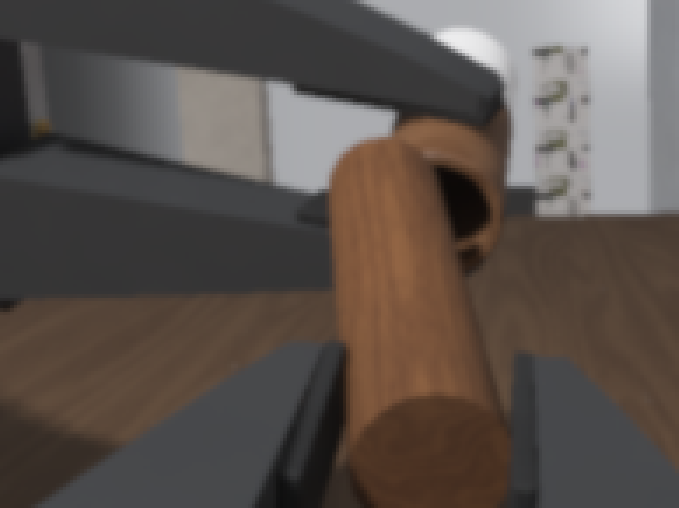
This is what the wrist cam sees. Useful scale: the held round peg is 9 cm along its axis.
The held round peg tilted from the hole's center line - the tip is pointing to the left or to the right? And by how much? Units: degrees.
9° left
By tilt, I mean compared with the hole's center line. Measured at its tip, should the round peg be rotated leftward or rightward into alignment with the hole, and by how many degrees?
Rightward, 9°
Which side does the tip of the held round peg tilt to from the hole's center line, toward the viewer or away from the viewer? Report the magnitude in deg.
6° away
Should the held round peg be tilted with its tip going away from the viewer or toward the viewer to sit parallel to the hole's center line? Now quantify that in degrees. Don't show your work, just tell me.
6° toward
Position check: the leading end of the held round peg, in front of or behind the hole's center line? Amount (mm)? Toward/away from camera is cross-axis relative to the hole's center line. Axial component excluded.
5.5 mm in front
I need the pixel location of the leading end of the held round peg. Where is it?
(383, 190)
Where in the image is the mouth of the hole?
(435, 216)
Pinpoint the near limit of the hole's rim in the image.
(449, 166)
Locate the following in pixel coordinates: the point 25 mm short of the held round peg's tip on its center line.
(393, 246)
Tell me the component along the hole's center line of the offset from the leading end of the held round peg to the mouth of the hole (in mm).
6.7
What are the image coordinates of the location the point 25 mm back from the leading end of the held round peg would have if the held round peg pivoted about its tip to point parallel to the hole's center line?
(364, 255)
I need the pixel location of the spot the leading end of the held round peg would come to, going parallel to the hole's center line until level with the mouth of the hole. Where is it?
(388, 174)
